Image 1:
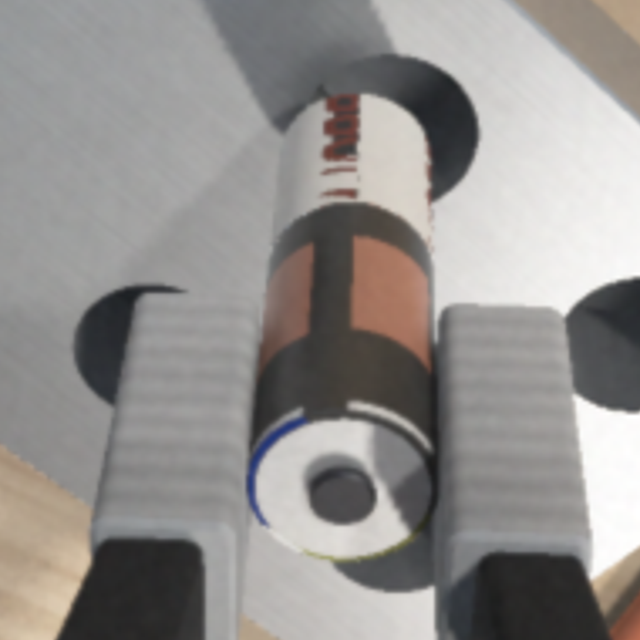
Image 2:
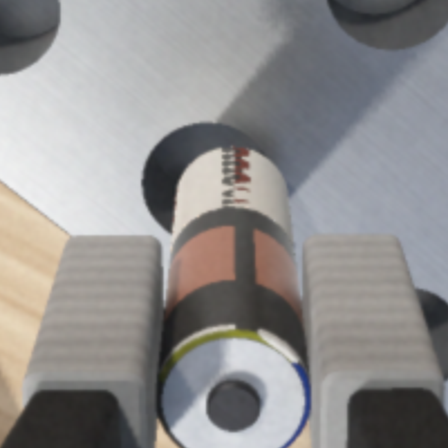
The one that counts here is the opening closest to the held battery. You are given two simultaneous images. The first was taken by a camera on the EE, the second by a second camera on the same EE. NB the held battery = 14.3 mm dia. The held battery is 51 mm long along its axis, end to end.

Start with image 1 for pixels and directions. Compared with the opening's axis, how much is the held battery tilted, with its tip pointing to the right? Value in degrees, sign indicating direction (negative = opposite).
0
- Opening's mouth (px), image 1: (390,135)
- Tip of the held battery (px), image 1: (354,159)
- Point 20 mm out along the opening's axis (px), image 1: (389,243)
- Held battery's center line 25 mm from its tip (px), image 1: (349,303)
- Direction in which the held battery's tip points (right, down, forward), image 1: [0.04, -0.58, 0.82]
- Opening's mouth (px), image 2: (206,184)
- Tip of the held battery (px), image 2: (232,198)
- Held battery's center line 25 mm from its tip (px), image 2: (232,283)
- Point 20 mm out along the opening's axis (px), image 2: (204,245)
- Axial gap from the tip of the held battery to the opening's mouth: 5.1 mm
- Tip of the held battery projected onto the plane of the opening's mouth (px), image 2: (232,184)
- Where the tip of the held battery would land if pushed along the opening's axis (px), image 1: (355,134)
